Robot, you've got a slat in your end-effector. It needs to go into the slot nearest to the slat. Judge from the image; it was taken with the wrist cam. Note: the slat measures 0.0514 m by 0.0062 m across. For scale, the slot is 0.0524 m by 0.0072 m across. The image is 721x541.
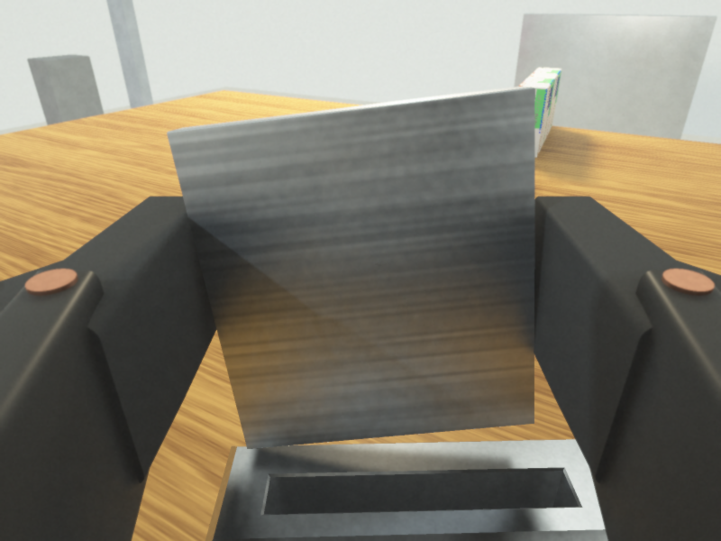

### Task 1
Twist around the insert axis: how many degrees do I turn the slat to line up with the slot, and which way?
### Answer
2°, counterclockwise

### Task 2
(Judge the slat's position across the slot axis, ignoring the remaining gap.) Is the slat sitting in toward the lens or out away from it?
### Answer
out

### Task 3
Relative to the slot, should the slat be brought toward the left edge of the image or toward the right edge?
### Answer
It should be brought toward the right edge.

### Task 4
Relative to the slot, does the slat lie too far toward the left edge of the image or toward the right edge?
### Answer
It lies too far toward the left edge.

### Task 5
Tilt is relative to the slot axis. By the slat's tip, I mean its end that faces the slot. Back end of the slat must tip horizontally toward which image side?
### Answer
Right

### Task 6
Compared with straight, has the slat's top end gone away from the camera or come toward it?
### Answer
Away

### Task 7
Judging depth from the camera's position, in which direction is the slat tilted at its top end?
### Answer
Away from the camera's position

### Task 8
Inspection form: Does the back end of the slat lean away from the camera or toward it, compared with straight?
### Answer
The back end leans 7° away from the camera.
